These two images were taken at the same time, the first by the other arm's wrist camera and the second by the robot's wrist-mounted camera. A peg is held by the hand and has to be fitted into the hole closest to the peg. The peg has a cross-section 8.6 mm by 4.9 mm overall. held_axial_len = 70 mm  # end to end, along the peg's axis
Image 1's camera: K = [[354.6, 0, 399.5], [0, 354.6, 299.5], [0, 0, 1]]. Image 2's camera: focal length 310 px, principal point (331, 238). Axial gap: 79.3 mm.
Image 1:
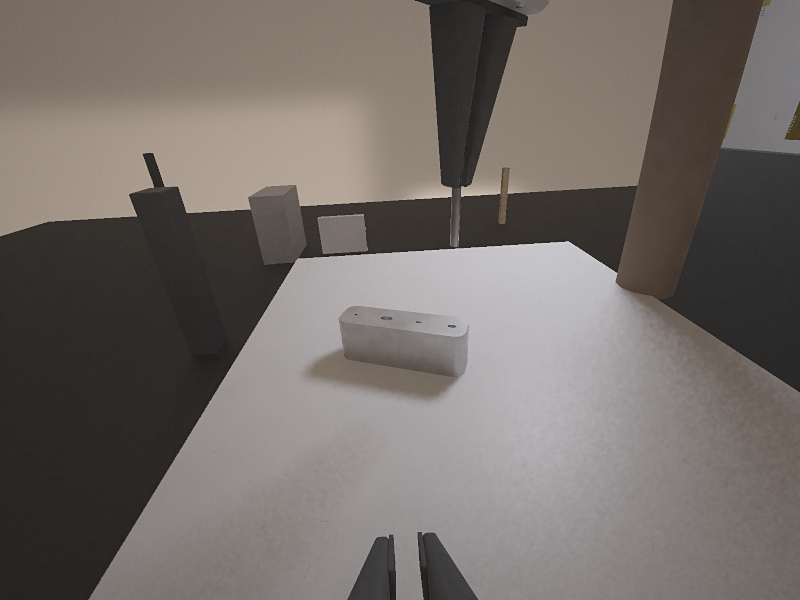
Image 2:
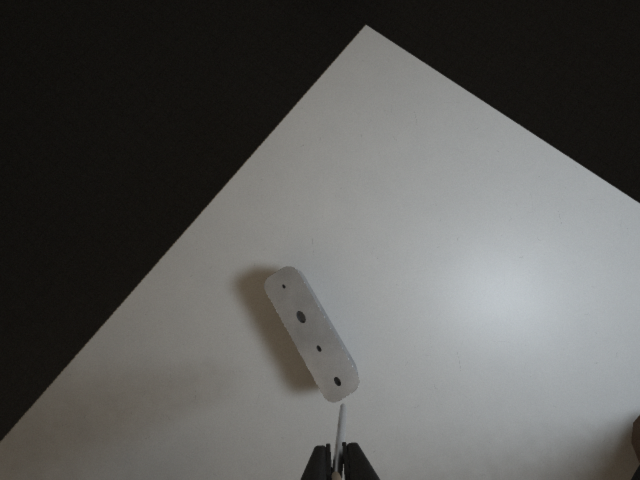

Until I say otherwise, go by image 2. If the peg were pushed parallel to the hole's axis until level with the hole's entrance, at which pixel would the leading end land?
(342, 378)

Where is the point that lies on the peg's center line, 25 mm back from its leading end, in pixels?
(341, 429)

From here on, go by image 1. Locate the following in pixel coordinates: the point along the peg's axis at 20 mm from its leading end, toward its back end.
(455, 223)

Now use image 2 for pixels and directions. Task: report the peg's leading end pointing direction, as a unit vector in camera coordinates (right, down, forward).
[0.08, 0.09, 0.99]

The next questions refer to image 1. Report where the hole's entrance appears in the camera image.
(451, 326)

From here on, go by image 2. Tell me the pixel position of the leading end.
(343, 410)

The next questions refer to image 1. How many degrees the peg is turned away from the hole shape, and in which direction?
27° clockwise

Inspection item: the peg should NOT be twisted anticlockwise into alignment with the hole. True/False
False

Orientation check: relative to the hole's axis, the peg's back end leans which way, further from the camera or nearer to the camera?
nearer

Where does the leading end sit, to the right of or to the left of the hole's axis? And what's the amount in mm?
0.7 mm right

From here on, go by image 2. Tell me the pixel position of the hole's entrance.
(337, 381)

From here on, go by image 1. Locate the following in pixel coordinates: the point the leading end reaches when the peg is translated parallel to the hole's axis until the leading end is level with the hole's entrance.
(452, 323)

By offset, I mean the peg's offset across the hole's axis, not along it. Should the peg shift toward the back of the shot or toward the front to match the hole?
Toward the front

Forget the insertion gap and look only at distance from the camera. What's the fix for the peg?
Move it toward the camera.

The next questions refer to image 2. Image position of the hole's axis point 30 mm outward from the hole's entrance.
(337, 391)

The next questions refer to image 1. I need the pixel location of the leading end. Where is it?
(454, 245)

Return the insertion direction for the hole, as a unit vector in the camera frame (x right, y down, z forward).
[0.05, 0.89, 0.45]

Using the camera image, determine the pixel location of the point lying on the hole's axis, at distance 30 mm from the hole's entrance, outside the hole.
(452, 298)
